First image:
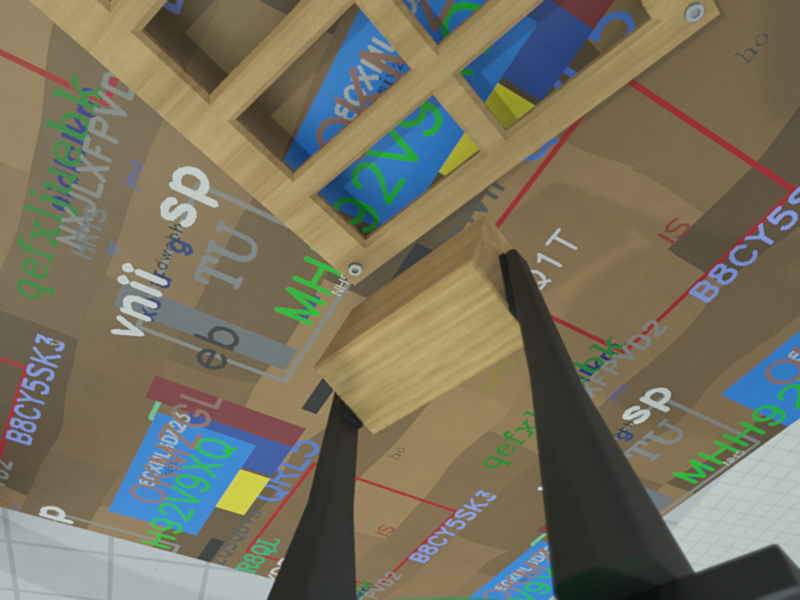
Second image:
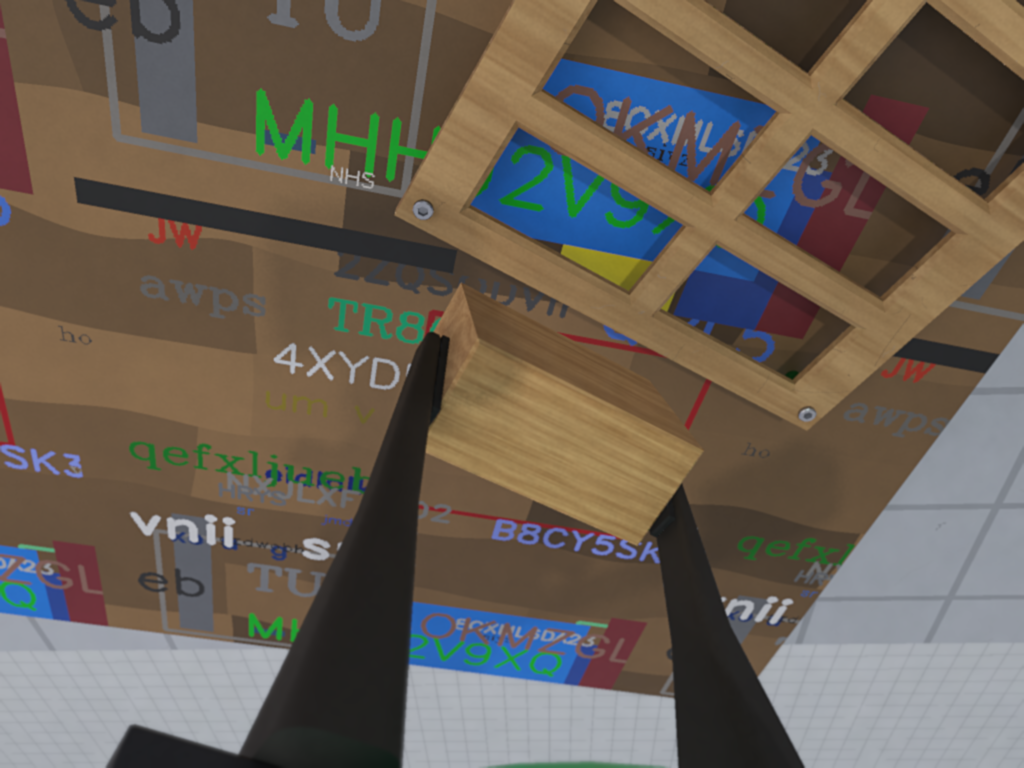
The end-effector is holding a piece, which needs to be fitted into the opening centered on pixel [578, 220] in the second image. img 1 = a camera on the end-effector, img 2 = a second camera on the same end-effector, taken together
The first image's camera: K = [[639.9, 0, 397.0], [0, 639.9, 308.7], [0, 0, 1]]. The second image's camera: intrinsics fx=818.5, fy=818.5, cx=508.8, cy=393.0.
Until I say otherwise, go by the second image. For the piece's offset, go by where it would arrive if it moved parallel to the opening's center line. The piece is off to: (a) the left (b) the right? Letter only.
a
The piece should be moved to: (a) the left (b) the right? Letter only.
b
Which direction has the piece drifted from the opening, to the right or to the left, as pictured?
It has drifted to the left.
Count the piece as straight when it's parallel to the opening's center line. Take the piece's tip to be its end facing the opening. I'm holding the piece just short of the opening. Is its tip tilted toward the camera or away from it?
Away from the camera.
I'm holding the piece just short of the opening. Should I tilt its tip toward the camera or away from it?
Toward the camera.
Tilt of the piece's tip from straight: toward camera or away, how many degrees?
Away, 16°
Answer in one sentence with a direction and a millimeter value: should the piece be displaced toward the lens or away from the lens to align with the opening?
It should be displaced 15.6 mm toward the lens.
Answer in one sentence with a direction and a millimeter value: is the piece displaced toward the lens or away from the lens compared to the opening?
It is displaced 15.6 mm away from the lens.
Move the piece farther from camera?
No
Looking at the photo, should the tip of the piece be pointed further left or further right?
It should be pointed further right.
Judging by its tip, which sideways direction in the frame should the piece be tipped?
Right
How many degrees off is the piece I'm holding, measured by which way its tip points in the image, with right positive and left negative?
-10°
